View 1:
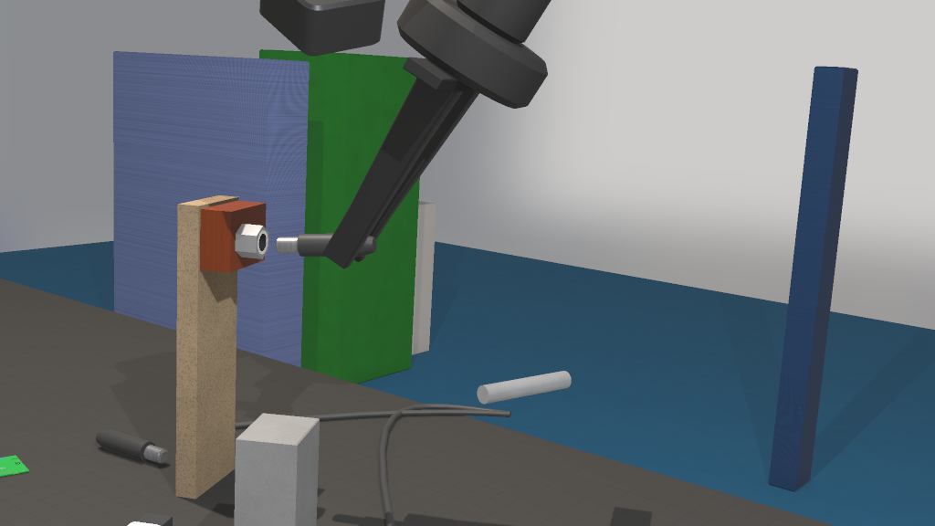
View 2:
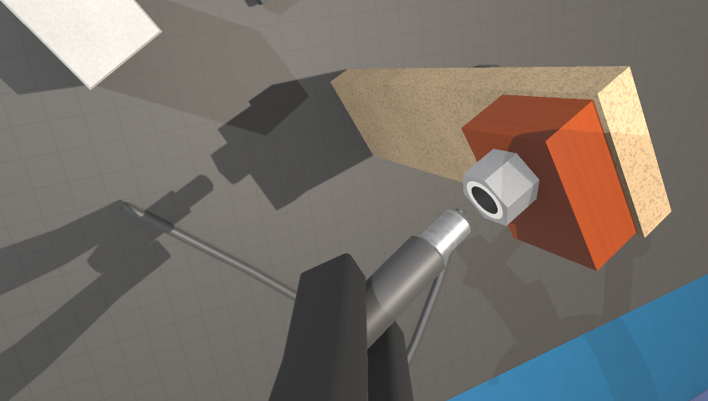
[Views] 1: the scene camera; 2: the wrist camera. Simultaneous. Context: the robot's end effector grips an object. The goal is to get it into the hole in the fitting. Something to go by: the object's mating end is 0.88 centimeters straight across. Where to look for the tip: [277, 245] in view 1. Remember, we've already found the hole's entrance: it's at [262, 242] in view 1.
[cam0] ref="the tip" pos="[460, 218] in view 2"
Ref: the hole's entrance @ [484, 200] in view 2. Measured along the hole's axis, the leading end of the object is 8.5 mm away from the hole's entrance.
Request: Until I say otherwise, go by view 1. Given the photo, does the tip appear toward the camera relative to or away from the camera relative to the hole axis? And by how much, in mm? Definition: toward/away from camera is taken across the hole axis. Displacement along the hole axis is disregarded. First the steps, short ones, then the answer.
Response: View 1: tip at [277, 245], hole at [262, 242]
View 2: tip at [460, 218], hole at [484, 200]
Let g be the gap along the axis, d the offset away from view 1's camera, and s the offset downward in view 1
s ≈ 0.7 mm
In view 1 it looks 7.8 mm out along the axis: 0.92 g + 0.4 d = 7.8
In view 2 it looks -0.4 mm across the axis (down is positive): 0.69 d - 0.72 s = -0.4
Solving: g = 8.4 mm, d = 0.2 mm
Answer: away, 0.2 mm
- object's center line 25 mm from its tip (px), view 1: [321, 245]
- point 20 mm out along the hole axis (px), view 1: [297, 245]
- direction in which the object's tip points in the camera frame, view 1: [-0.98, 0.00, 0.21]
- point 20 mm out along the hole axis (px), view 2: [431, 245]
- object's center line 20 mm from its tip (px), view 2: [411, 268]
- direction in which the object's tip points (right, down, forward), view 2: [0.71, -0.64, 0.30]
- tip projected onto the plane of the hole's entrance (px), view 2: [482, 199]
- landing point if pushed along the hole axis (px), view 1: [262, 243]
